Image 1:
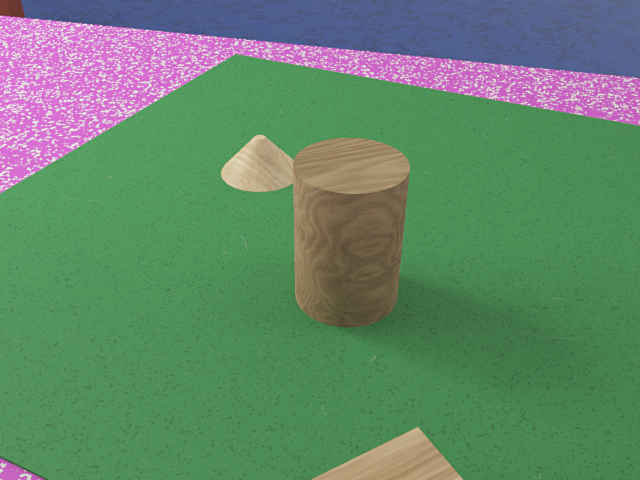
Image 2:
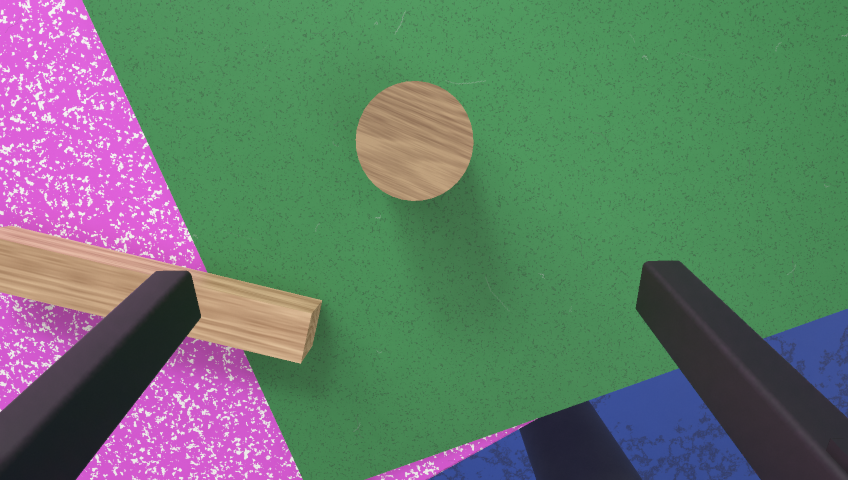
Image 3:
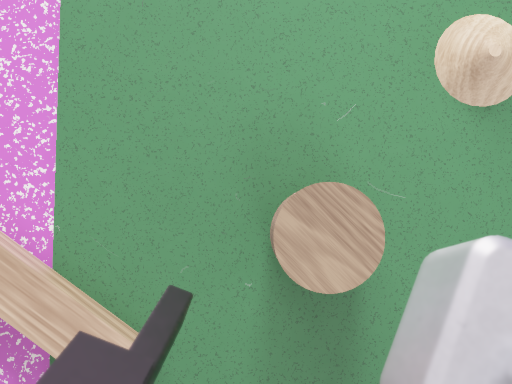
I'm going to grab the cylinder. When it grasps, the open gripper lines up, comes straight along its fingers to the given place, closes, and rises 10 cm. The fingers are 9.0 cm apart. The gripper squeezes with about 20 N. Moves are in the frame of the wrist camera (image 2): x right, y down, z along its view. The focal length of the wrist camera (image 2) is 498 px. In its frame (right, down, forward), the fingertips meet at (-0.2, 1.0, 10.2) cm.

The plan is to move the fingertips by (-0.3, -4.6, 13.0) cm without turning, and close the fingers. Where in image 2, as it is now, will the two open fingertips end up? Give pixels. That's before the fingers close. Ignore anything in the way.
(318, 164) and (511, 159)

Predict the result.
It's held firmly, and lifts cleanly.

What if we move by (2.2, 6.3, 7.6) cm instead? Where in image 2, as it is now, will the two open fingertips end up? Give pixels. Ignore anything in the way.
(356, 445) and (607, 441)

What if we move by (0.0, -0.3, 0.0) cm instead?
(198, 278) and (637, 270)
